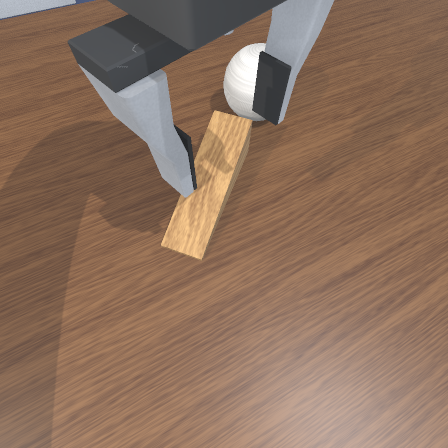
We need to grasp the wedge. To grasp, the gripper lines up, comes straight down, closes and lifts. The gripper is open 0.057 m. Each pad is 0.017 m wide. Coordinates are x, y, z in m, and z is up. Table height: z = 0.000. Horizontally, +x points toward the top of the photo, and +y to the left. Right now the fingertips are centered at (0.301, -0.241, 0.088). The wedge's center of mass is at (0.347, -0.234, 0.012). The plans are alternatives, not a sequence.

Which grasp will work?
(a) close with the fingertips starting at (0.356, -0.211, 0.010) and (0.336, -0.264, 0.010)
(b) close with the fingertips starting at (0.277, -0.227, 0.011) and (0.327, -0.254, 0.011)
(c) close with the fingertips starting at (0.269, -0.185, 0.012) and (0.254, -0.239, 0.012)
(a)

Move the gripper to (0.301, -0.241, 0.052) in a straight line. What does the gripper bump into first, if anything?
Nothing

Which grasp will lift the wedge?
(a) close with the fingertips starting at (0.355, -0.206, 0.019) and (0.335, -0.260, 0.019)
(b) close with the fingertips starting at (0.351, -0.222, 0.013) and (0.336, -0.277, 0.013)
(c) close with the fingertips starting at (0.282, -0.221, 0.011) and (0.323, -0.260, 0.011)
(a)

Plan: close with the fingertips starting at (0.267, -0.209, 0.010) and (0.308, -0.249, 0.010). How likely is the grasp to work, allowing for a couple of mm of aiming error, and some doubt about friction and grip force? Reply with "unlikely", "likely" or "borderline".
unlikely

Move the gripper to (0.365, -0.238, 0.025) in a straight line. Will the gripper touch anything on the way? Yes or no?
Yes

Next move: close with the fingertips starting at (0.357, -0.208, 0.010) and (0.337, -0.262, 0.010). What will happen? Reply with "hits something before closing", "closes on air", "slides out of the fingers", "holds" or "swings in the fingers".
holds

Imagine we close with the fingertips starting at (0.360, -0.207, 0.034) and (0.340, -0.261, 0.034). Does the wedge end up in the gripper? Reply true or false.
false

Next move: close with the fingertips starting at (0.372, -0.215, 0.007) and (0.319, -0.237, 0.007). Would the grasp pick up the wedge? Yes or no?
No

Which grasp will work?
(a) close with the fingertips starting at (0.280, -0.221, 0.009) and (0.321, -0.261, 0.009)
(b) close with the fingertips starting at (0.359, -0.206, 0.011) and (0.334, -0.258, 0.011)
(b)
